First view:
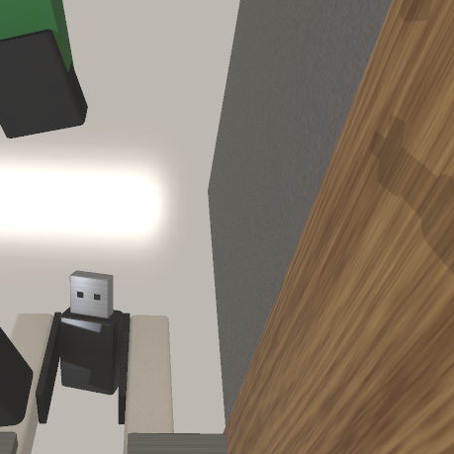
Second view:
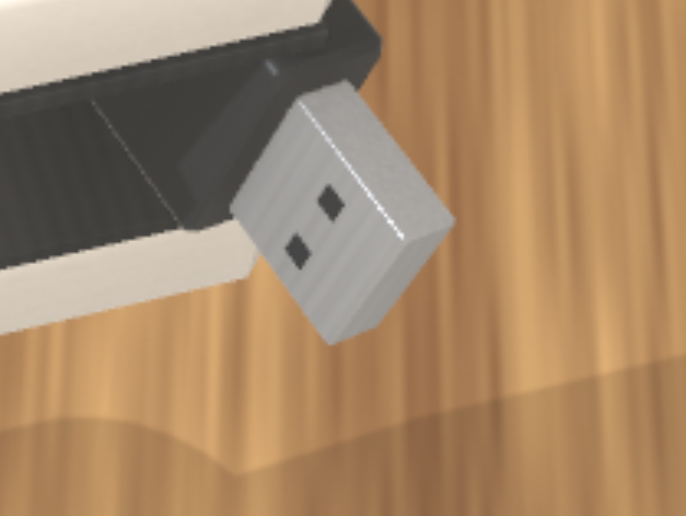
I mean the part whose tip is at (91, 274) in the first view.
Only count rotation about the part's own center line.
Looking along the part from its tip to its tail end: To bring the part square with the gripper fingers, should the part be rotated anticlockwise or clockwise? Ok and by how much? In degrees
18° anticlockwise
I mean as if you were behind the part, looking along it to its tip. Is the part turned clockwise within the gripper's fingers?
no
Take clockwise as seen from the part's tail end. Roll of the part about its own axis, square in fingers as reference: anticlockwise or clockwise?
anticlockwise
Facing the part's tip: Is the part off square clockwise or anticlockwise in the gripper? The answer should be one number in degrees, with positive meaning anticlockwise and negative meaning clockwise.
-18
